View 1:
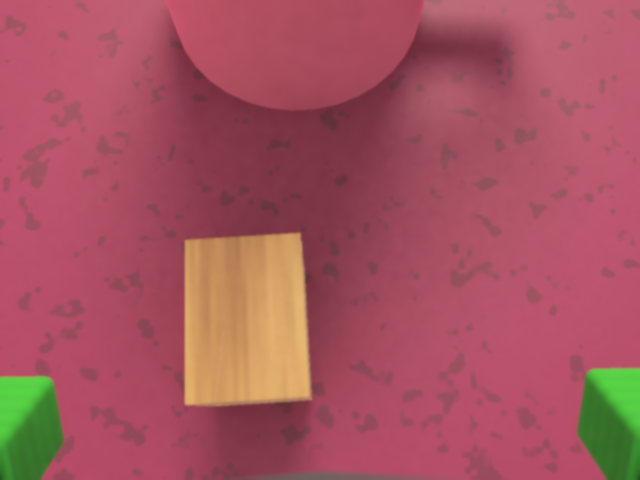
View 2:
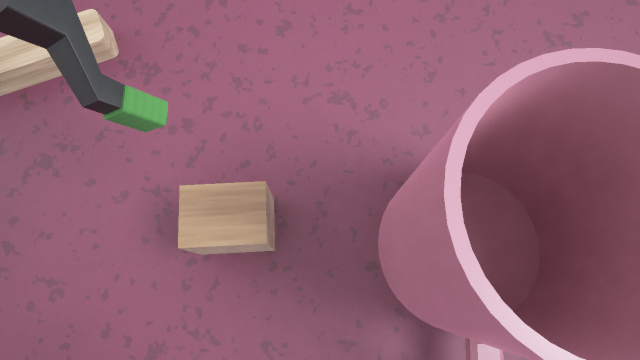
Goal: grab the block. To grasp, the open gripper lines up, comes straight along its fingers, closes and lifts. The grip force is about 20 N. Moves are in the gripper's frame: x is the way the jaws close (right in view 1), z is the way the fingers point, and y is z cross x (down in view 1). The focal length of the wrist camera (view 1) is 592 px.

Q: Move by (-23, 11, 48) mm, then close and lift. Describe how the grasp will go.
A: It's held firmly, and lifts cleanly.
